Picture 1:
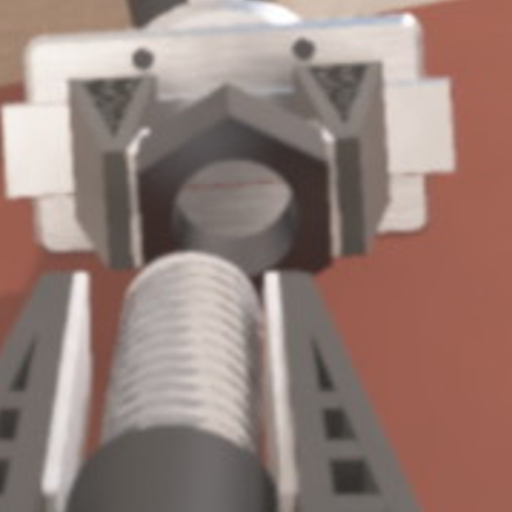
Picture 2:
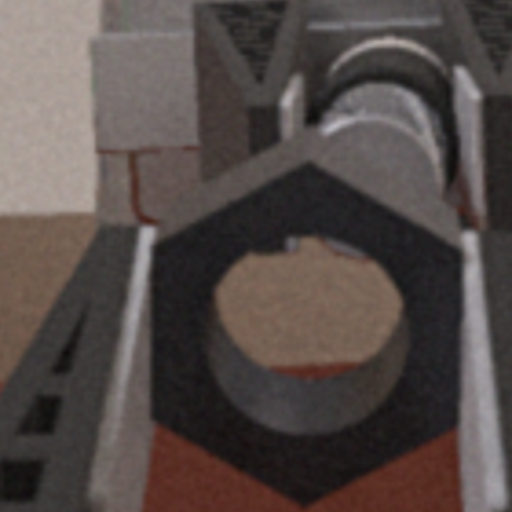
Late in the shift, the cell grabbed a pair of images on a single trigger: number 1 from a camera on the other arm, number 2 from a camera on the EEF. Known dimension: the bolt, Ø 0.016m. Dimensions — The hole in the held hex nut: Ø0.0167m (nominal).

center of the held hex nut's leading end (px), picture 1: (235, 219)
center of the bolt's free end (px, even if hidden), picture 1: (192, 311)
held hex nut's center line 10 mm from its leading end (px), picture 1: (233, 192)
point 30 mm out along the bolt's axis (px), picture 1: (202, 191)
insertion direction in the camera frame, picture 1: [-0.04, 0.35, -0.93]
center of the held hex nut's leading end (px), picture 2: (309, 288)
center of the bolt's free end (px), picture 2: (369, 189)
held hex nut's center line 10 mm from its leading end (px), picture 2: (307, 322)
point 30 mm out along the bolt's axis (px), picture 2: (356, 239)
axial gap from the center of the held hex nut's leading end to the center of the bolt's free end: 30.2 mm
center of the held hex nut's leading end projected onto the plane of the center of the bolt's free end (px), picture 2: (329, 230)
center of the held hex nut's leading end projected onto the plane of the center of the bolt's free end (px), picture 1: (230, 344)
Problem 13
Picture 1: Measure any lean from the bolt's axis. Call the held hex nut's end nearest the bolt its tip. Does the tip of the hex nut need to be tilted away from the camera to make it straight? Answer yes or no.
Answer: yes
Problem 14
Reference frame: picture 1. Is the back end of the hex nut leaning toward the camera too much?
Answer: No
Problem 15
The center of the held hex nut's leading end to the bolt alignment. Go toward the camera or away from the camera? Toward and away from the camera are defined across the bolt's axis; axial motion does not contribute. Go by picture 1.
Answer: toward
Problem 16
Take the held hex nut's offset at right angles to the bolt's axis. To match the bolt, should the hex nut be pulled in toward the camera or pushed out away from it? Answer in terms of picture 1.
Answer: Pulled in
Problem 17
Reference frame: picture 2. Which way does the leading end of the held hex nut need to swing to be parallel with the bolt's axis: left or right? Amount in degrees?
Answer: right, 2.8°
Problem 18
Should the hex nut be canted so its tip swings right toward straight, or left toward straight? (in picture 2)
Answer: Right
